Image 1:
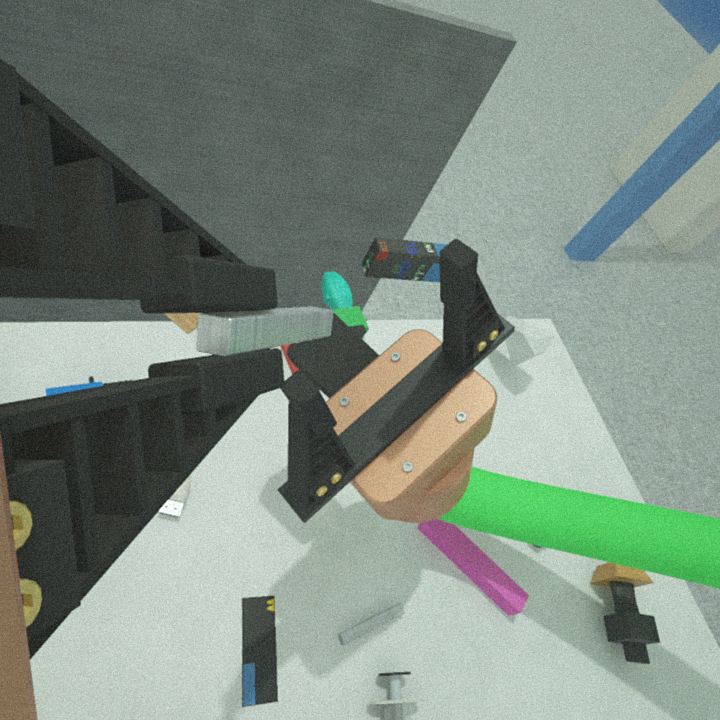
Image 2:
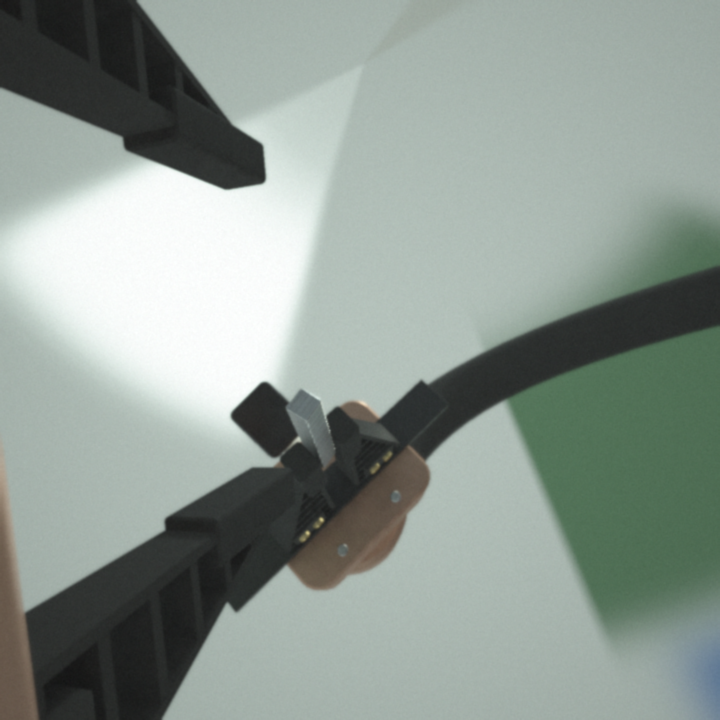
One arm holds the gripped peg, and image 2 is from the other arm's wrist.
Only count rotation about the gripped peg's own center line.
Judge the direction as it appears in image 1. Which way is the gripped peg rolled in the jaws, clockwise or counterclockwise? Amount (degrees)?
Clockwise, 13°
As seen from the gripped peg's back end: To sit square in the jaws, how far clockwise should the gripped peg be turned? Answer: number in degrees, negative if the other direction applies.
-13
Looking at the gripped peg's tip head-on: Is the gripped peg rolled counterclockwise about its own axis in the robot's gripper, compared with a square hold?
Yes
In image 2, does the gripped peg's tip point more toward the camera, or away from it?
Toward
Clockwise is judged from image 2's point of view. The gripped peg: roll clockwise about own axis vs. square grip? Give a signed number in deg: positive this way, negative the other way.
-13
